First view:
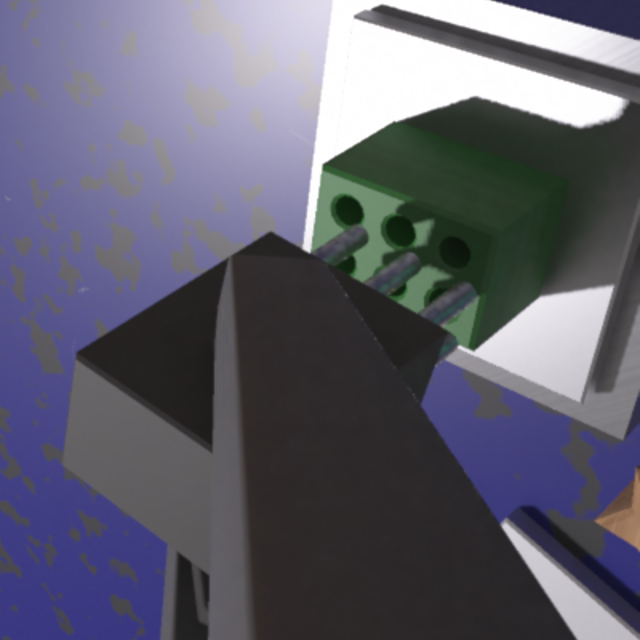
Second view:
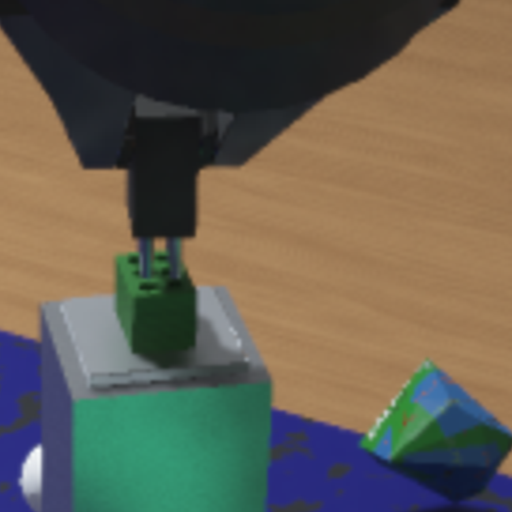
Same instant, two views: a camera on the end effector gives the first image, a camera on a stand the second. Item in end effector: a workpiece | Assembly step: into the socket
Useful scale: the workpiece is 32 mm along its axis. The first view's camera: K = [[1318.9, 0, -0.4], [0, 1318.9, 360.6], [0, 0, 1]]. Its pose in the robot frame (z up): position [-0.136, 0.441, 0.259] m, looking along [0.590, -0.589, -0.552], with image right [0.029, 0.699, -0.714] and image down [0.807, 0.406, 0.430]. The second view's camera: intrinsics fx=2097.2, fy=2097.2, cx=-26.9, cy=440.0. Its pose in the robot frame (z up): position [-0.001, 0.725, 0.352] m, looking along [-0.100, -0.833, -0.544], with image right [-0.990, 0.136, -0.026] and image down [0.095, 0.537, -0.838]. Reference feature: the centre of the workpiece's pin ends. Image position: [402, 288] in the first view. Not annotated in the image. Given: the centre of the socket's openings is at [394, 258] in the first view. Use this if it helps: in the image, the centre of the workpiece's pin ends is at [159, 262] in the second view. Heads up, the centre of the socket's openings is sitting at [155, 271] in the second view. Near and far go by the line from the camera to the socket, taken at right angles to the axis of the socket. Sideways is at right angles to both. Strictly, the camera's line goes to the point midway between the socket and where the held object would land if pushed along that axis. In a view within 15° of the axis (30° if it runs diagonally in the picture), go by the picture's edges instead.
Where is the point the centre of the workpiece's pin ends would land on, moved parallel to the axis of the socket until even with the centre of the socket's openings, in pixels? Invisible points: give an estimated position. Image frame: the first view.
[424, 271]

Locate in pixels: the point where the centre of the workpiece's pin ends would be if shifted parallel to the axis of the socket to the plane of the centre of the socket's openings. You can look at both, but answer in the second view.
[158, 279]

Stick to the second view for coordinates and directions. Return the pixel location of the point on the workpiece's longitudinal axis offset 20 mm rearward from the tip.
[161, 161]

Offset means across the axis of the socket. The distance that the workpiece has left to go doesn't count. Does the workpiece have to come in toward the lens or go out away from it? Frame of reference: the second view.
out

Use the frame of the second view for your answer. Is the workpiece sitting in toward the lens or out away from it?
in

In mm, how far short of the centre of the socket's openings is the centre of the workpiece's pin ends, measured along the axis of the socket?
3.4 mm

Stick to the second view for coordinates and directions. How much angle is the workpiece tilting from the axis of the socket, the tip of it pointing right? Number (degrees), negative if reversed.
0

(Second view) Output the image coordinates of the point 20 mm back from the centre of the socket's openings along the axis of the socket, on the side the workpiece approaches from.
[158, 172]

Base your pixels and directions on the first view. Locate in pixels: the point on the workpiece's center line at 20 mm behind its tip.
[256, 394]

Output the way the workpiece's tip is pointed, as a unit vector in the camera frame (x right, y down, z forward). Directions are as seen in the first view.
[0.71, -0.43, 0.55]

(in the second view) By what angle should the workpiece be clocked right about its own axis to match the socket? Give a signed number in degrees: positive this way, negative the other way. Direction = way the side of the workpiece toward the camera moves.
7

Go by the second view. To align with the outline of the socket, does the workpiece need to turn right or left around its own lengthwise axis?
right
